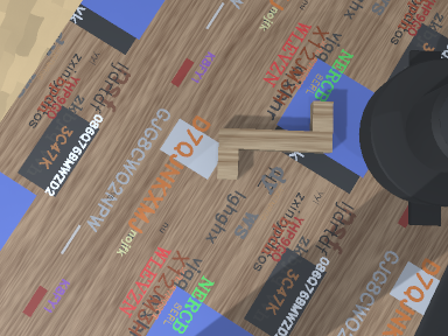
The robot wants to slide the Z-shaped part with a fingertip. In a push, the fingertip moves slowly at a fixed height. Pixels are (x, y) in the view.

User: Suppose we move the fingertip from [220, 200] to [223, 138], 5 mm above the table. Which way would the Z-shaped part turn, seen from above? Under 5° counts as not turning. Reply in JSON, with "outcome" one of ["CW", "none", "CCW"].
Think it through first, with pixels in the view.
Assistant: In the view, it goes mostly up.
The center of mass is at [275, 141].
The push's line passes left of the center of mass.
Pushing up, left of the center of mass, turns it clockwise.
Answer: {"outcome": "CW"}
